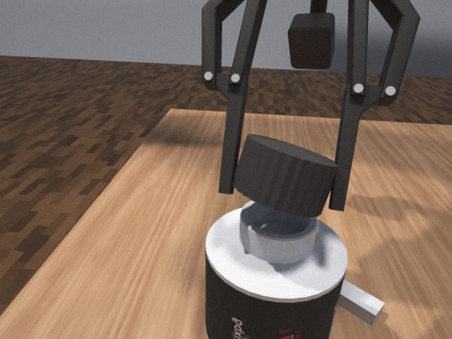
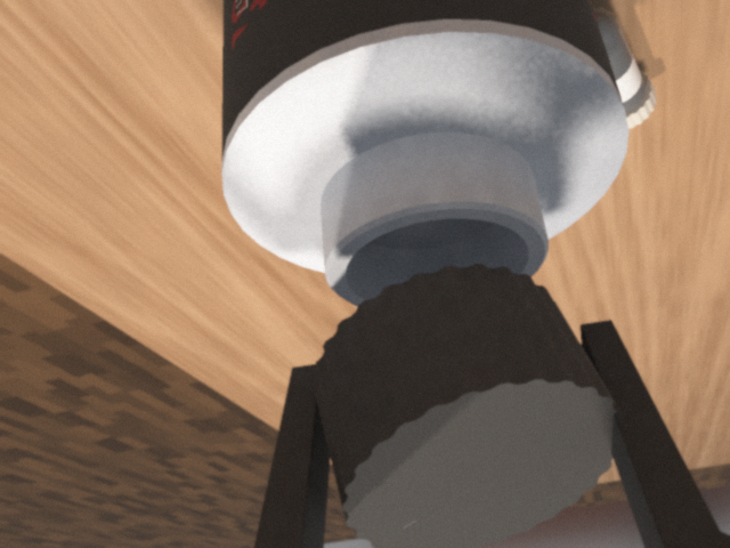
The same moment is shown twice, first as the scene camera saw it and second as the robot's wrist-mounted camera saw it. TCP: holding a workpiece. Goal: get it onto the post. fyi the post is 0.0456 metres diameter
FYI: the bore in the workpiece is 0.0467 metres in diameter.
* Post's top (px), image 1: (278, 215)
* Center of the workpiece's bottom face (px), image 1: (276, 196)
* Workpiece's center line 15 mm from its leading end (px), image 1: (285, 170)
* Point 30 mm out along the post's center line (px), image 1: (284, 170)
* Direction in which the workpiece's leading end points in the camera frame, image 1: [-0.29, 0.93, 0.23]
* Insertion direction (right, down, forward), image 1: [-0.03, 0.89, 0.46]
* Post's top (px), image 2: (436, 269)
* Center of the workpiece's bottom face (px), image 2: (439, 361)
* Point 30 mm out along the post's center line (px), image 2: (457, 410)
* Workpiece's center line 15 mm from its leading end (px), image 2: (463, 420)
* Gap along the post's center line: 0.017 m
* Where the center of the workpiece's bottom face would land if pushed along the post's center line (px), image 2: (428, 286)
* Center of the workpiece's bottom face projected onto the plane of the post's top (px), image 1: (273, 221)
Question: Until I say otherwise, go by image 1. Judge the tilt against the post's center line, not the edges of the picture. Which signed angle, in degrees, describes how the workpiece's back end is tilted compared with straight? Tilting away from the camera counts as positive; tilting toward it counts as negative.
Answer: +16°
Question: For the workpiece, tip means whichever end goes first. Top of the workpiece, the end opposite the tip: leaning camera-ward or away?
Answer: Away
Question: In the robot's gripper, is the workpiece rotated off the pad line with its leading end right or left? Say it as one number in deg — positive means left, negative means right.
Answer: +12
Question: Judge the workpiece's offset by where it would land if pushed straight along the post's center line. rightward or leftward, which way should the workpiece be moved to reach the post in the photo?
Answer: rightward
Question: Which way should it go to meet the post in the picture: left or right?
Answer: Right
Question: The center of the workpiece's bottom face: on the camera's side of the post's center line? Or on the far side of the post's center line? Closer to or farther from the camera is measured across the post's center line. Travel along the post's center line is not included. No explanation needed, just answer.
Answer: Camera's side
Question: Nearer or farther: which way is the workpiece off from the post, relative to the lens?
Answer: Nearer
